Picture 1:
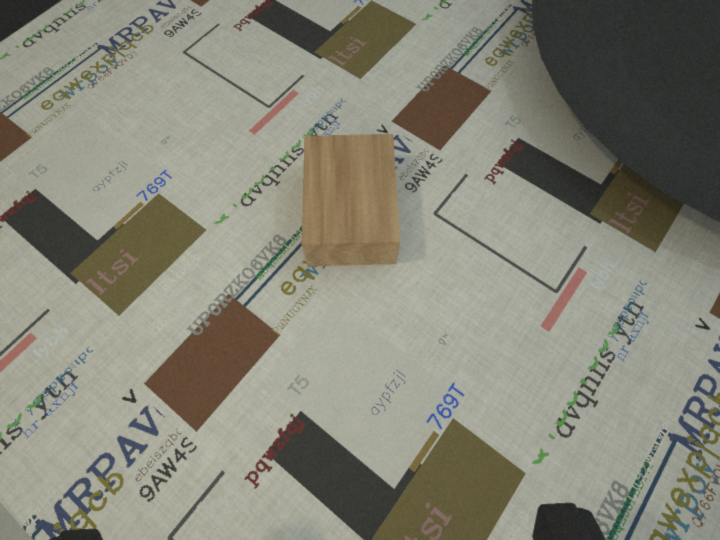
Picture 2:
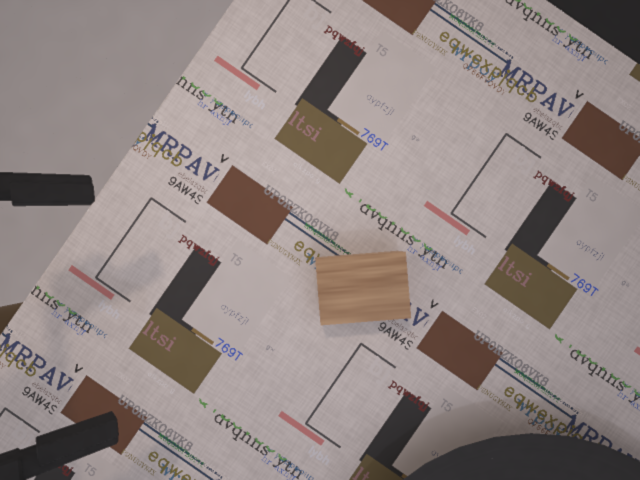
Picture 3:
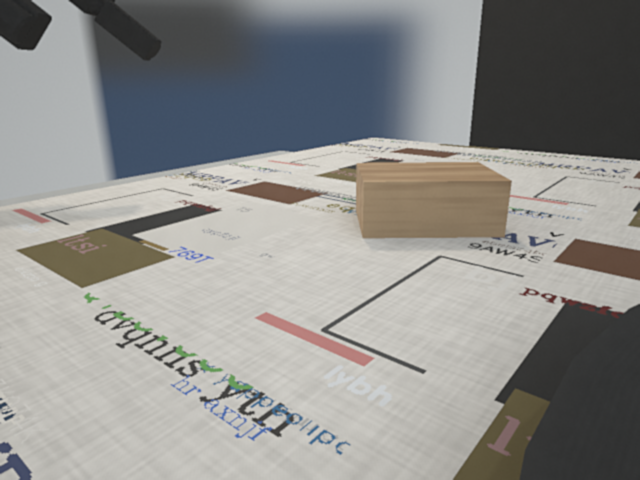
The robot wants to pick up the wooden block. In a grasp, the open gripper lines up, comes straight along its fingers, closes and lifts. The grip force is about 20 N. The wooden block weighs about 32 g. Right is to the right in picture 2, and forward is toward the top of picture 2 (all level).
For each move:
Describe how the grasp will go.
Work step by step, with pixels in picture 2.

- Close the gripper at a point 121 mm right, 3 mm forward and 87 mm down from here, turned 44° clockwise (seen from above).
Open fingertips: (303, 336) and (388, 226)
Their height above the table: -13 mm
Way in: a finger hits the table at (370, 194).
Answer: A finger hits the table on the way in.
